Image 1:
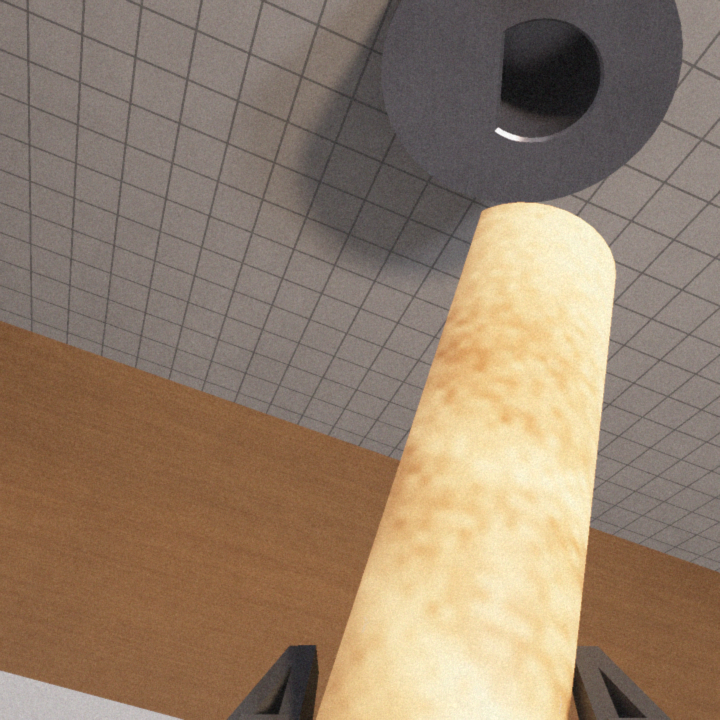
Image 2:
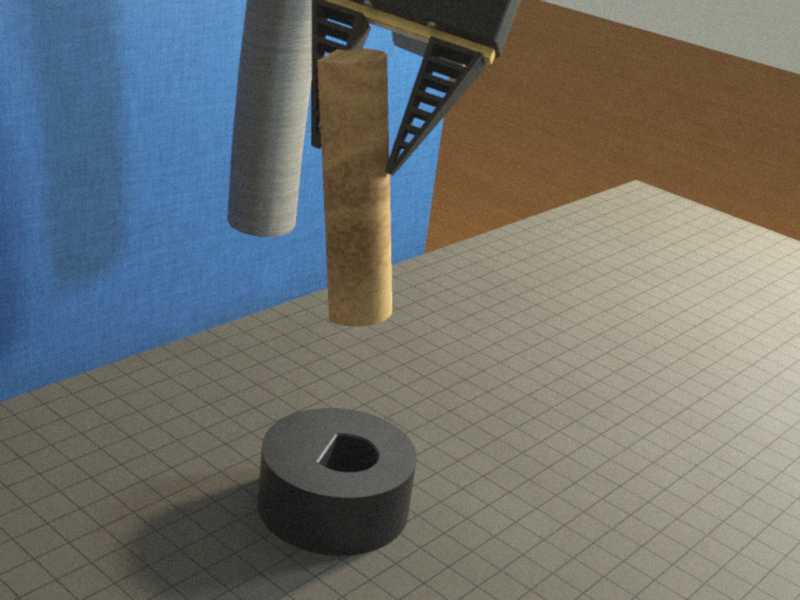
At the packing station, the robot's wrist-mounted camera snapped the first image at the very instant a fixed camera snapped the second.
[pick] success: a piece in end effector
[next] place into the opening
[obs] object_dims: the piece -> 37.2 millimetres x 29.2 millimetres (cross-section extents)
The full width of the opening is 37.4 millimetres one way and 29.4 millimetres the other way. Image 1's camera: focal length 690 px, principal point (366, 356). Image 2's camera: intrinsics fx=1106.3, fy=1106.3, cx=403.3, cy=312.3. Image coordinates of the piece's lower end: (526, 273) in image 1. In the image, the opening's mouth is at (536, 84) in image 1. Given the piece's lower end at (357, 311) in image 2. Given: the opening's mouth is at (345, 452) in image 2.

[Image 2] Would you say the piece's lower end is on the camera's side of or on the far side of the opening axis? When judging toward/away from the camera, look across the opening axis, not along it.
far side
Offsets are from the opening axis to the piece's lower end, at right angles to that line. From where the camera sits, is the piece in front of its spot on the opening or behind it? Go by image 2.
behind
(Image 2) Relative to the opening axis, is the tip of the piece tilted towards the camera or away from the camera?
towards
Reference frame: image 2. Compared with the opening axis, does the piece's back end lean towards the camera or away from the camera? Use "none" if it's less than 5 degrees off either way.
none
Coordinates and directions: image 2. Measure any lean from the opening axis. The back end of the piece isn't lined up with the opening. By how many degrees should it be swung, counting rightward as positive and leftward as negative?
+7.7°
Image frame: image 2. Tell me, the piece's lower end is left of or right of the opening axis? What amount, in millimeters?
2 mm left
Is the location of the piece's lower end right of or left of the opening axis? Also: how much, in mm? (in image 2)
2 mm left
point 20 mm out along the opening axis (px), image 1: (537, 117)
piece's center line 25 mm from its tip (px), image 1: (507, 354)
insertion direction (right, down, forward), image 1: [0.16, -0.74, 0.66]
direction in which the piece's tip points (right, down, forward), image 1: [0.30, -0.71, 0.63]
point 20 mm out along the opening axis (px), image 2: (348, 423)
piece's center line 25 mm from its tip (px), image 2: (356, 268)
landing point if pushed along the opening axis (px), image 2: (341, 450)
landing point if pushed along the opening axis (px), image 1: (527, 81)
